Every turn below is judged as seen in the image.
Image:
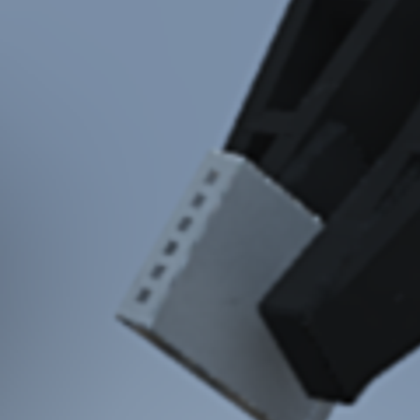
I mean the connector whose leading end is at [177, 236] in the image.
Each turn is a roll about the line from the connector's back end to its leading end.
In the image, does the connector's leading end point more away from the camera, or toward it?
Toward

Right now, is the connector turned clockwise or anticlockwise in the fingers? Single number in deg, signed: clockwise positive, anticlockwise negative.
6.7

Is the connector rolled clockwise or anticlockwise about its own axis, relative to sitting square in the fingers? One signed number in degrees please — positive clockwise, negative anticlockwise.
6.7
